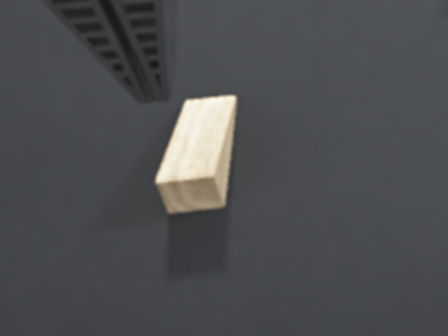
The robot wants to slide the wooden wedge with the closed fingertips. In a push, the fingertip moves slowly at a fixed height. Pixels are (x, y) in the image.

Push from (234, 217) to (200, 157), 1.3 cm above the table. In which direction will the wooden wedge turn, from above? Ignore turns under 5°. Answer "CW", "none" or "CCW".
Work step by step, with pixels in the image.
In the image, it goes mostly up.
The center of mass is at (199, 156). Projected to the push's height, it's at (196, 147).
The push's line passes through the center of mass.
Pushing up, through the center of mass, slides it with almost no turn.
Answer: none
